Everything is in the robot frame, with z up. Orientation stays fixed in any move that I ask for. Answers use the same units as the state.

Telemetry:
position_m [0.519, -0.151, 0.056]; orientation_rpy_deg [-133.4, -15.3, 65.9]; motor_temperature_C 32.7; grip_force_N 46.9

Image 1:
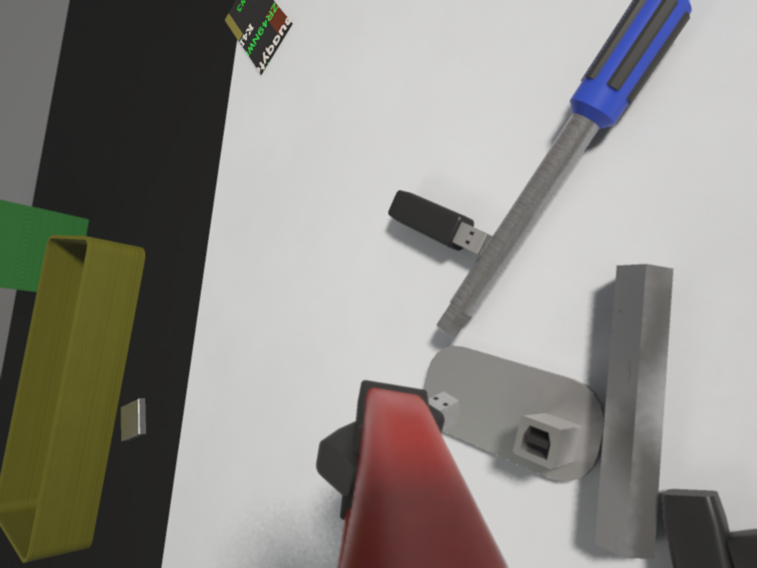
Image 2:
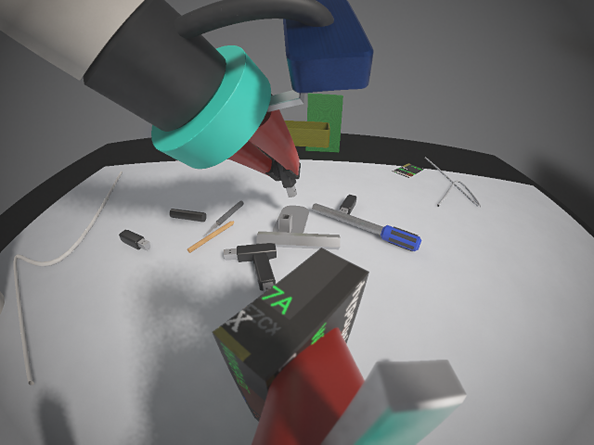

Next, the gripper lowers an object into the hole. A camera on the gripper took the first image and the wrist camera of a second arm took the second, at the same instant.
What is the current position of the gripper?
[0.519, -0.151, 0.056]

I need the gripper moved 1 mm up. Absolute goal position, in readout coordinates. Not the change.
[0.519, -0.151, 0.057]
